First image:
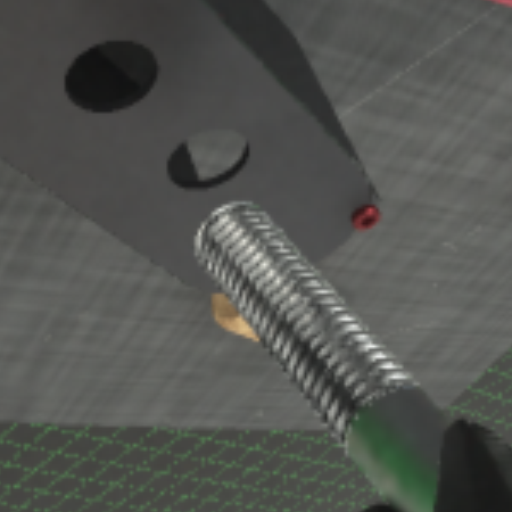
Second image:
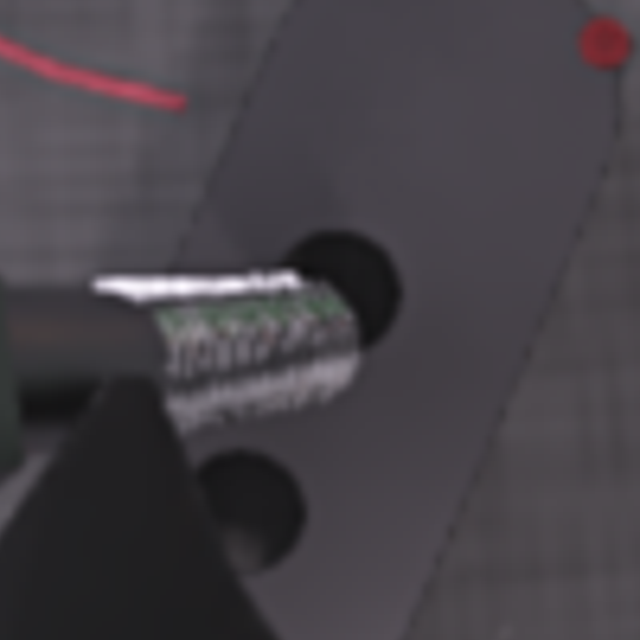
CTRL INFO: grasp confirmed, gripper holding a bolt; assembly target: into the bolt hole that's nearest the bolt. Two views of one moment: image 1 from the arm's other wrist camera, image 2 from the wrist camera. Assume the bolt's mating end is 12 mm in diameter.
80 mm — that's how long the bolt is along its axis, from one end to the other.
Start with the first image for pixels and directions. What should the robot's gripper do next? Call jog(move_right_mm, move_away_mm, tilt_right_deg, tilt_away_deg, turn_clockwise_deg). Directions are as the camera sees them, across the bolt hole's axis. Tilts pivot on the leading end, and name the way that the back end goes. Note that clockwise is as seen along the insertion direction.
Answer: jog(1.1, 4.7, -13, 11, 0)
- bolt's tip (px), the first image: (229, 234)
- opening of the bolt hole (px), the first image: (208, 160)
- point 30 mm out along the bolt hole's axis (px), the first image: (268, 311)
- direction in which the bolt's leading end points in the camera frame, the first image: [-0.48, -0.51, 0.72]
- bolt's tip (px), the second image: (303, 341)
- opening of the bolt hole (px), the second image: (337, 292)
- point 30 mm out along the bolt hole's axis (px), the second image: (320, 302)
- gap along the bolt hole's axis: 18 mm
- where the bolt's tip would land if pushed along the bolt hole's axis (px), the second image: (315, 331)
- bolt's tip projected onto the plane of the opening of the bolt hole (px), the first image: (194, 144)

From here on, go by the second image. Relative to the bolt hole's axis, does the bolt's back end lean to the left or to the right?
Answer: left
